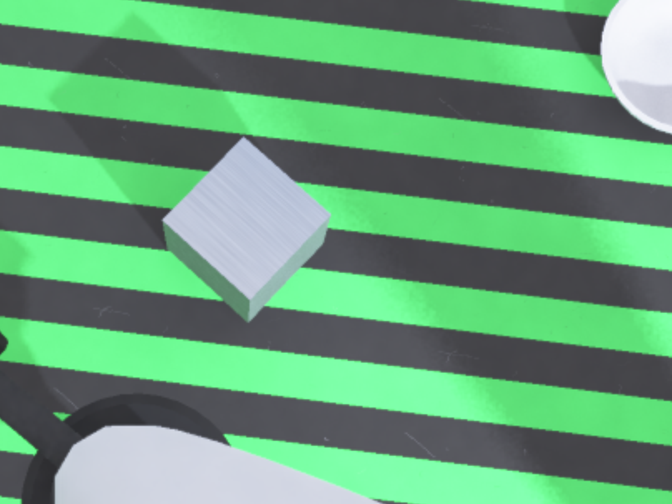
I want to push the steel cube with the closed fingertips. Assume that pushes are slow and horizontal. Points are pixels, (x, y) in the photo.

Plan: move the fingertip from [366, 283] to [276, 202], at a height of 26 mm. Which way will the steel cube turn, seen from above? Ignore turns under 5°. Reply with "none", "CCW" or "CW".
CCW
